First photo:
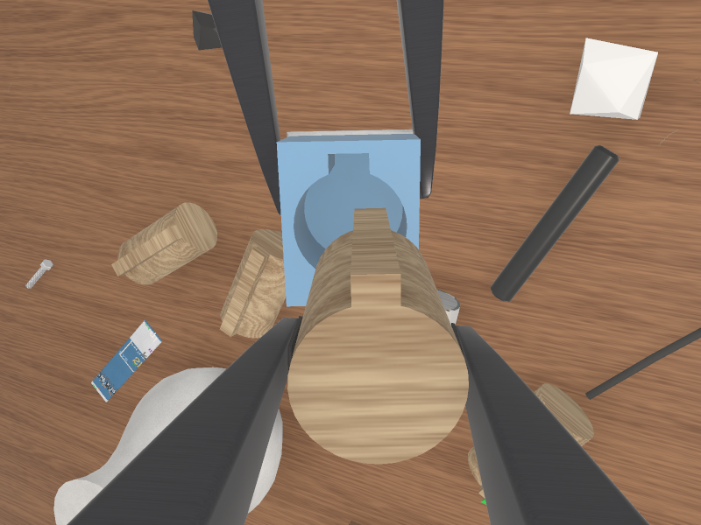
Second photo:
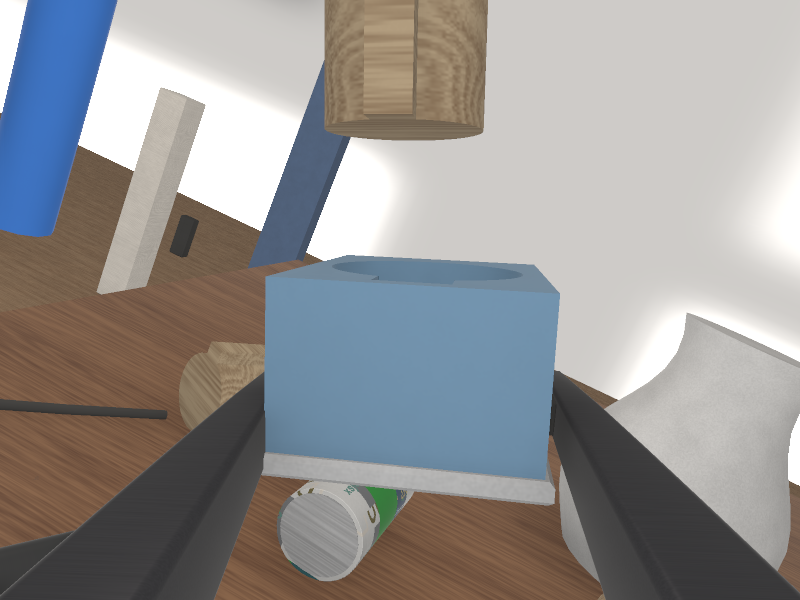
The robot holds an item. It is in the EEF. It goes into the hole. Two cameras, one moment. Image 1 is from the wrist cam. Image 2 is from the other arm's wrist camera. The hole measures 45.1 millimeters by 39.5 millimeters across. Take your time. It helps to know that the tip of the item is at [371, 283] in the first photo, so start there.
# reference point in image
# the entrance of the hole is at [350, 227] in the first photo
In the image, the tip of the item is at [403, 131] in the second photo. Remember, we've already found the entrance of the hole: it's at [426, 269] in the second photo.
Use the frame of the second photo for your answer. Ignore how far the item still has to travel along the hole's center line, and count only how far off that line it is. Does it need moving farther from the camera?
No.
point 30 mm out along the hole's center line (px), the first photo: [345, 250]
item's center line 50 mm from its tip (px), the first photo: [376, 361]
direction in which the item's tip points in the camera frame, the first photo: [0.02, -0.29, 0.96]
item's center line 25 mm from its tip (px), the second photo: [406, 11]
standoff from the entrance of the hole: 29 mm
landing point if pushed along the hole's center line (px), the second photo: [398, 263]
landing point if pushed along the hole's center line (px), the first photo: [372, 256]
